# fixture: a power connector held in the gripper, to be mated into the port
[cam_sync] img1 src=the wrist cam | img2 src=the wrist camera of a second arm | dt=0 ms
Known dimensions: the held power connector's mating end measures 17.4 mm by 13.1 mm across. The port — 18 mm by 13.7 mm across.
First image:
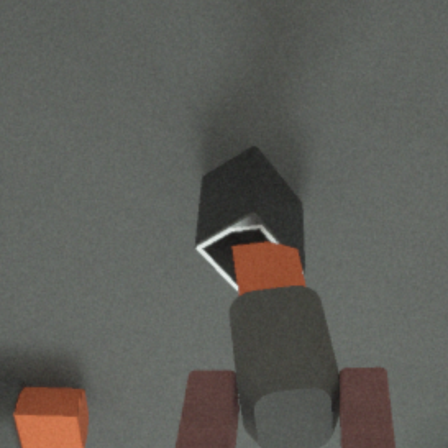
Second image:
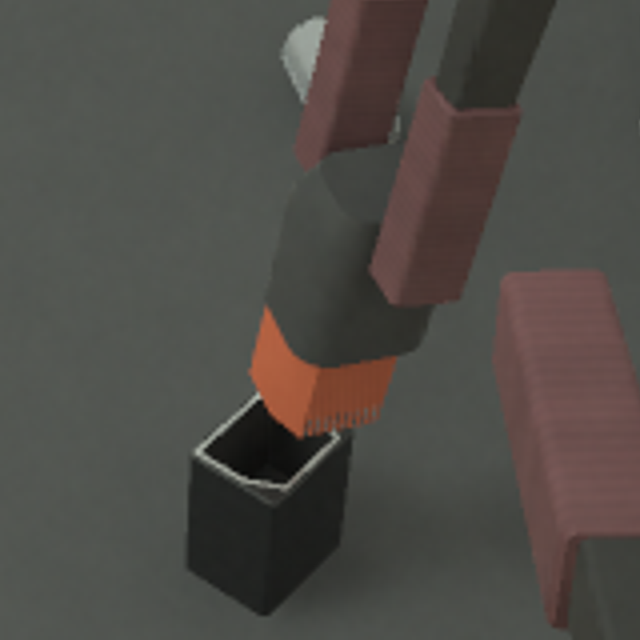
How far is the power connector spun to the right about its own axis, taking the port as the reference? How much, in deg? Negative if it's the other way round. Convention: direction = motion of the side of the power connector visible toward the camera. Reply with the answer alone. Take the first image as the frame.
31
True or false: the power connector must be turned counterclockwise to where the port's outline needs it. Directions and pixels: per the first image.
True
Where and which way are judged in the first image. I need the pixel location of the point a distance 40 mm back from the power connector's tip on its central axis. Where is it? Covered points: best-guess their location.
(291, 408)
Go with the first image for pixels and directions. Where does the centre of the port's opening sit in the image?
(251, 261)
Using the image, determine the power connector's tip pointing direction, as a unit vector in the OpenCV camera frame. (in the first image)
[-0.15, -0.67, 0.73]
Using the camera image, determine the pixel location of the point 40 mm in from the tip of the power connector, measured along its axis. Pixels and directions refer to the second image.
(377, 201)
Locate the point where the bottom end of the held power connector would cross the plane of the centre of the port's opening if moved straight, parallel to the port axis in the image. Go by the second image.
(314, 451)
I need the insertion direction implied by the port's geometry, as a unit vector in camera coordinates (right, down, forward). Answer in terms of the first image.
[-0.04, -0.73, 0.68]
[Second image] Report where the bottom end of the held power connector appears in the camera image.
(320, 396)
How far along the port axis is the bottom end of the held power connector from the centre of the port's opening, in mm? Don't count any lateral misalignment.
11.7 mm
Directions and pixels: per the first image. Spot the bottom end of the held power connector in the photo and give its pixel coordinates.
(268, 276)
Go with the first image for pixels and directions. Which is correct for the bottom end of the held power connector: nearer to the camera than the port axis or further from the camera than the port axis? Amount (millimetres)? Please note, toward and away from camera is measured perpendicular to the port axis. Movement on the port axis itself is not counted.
nearer, 5.4 mm
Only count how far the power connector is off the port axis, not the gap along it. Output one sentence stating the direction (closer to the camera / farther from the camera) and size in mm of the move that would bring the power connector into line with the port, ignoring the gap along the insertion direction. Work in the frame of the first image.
Move it 5.4 mm farther from the camera.
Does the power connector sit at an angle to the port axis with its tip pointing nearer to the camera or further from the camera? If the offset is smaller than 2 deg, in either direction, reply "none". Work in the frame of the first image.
further
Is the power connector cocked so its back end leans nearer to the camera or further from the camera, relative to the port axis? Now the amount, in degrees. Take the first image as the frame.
nearer, 5 deg
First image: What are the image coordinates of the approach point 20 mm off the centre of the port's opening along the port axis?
(249, 322)
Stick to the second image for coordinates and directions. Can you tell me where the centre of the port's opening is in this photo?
(272, 440)
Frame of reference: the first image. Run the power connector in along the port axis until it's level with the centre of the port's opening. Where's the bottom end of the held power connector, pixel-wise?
(268, 241)
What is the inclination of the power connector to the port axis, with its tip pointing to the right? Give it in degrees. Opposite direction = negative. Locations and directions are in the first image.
-6
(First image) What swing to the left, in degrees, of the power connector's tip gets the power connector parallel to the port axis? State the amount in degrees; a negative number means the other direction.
-6
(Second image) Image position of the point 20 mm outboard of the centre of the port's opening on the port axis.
(280, 344)
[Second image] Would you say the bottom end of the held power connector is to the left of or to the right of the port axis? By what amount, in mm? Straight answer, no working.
right, 6.4 mm
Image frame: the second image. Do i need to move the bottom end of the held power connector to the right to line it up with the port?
no
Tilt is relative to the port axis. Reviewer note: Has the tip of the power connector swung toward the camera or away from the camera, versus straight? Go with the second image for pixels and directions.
The tip has swung 4° away from the camera.
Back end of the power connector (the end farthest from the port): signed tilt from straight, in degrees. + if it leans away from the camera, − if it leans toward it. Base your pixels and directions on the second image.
-4°
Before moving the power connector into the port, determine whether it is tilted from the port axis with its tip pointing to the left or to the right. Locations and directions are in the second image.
left
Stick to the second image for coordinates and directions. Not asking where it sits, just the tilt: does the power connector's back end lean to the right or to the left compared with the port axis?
right
